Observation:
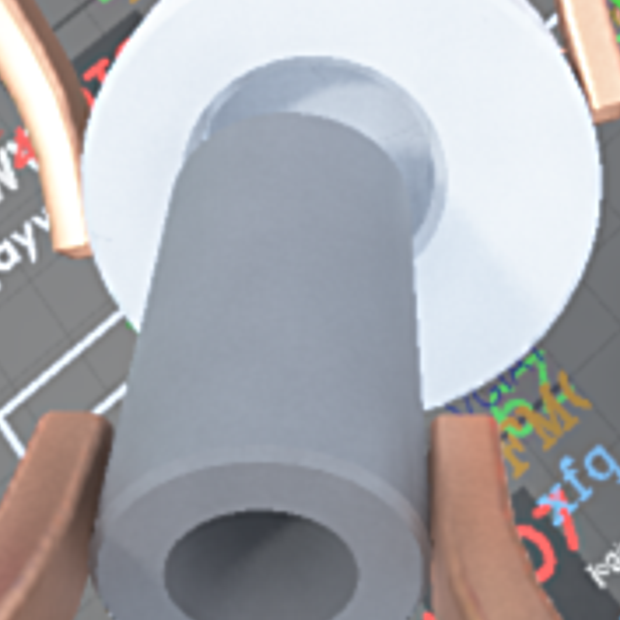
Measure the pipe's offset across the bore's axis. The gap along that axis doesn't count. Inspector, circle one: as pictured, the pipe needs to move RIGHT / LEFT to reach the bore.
Right
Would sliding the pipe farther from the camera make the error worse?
Yes
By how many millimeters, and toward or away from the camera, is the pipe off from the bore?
1.8 mm away from the camera.
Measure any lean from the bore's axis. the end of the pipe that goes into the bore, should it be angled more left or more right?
right
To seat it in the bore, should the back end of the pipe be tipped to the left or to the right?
left
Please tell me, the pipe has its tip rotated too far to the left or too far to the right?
Too far to the left.
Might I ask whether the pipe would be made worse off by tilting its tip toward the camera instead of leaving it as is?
Yes
